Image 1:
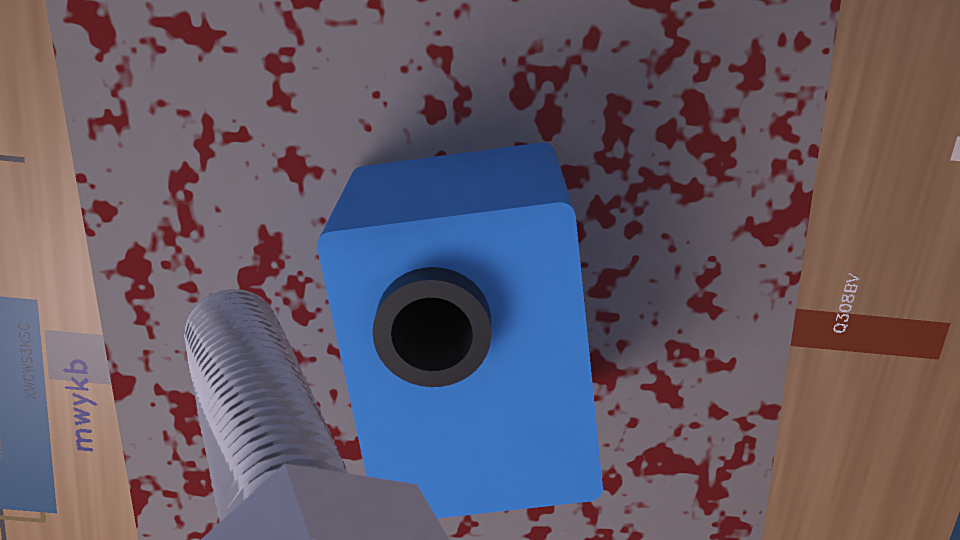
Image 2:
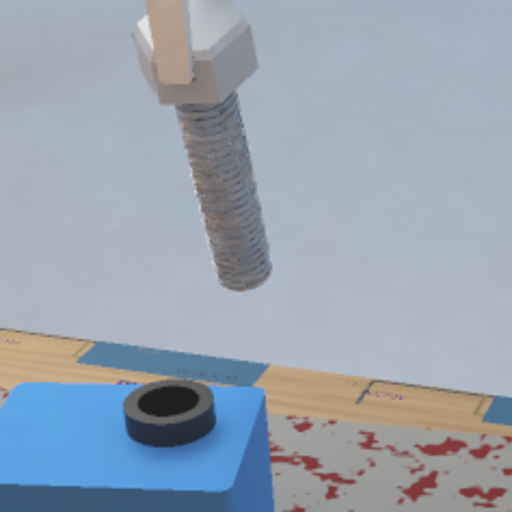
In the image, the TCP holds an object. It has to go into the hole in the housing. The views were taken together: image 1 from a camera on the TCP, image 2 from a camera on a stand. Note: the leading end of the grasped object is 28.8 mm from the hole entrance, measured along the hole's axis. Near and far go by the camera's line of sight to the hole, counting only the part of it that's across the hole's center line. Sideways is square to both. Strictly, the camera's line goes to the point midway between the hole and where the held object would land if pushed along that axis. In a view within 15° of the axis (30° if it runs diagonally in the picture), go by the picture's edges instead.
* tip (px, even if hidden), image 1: [231, 330]
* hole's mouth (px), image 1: [431, 335]
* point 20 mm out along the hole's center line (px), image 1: [427, 372]
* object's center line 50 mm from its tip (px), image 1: [267, 442]
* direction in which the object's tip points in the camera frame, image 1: [-0.37, -0.31, 0.88]
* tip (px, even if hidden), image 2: [244, 271]
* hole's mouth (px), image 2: [168, 401]
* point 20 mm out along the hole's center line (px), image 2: [162, 346]
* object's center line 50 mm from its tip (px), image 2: [220, 162]
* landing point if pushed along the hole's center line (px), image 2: [250, 347]
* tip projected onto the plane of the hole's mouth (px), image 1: [262, 279]
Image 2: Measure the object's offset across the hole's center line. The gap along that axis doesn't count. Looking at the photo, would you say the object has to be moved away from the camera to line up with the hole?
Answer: No
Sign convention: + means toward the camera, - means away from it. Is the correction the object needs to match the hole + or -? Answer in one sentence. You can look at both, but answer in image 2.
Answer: The correction is +.
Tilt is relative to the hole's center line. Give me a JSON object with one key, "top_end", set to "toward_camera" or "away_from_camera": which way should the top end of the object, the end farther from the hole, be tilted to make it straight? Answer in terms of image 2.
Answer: {"top_end": "away_from_camera"}
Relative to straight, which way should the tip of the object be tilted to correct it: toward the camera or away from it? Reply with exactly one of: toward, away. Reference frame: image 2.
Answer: toward
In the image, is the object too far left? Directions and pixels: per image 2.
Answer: No
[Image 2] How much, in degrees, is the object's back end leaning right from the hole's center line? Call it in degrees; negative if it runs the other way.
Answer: -6
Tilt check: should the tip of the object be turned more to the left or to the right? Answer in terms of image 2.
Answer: left
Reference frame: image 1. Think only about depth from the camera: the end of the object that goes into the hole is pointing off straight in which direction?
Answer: Away from the camera
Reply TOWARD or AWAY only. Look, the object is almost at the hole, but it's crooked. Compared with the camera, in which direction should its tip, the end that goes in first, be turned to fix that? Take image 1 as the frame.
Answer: TOWARD
